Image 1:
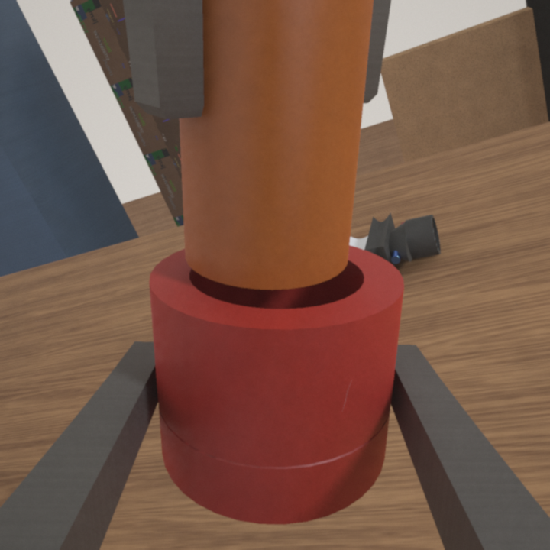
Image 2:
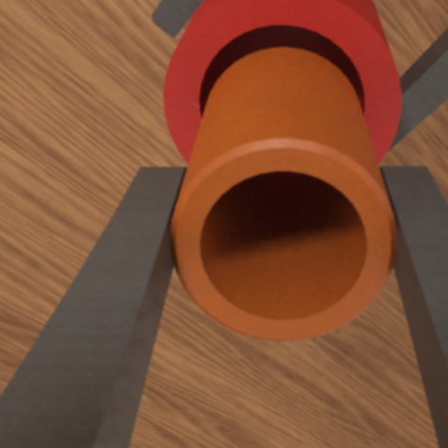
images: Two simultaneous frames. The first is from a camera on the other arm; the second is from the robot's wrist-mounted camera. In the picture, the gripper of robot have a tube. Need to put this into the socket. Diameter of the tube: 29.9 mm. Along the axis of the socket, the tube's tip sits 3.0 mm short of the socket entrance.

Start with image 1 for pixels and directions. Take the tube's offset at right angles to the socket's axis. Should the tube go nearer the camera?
Yes
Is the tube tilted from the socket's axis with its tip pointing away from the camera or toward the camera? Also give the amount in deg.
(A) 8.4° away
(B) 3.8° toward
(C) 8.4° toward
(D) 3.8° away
D
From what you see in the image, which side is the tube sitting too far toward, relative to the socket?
The left
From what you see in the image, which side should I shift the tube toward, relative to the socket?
The right
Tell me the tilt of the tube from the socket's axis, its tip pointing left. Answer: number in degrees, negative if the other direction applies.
0.9
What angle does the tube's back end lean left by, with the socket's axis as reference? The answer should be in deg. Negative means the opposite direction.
-0.9
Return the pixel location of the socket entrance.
(276, 272)
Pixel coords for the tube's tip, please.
(266, 253)
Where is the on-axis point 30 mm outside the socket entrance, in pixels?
(279, 100)
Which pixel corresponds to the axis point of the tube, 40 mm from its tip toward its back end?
(273, 12)
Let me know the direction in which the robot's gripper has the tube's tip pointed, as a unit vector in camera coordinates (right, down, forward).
[-0.03, 0.90, 0.43]
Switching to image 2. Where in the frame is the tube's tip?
(282, 123)
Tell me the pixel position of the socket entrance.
(281, 104)
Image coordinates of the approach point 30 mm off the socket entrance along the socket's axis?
(275, 180)
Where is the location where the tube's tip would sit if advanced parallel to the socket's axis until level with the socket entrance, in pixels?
(283, 117)
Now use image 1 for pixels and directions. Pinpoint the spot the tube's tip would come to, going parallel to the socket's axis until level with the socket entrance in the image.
(266, 268)
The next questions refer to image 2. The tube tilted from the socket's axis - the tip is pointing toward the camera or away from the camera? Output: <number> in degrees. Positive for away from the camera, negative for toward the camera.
3.7
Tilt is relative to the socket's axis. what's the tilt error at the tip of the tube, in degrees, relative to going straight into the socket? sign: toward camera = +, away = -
-3.7°
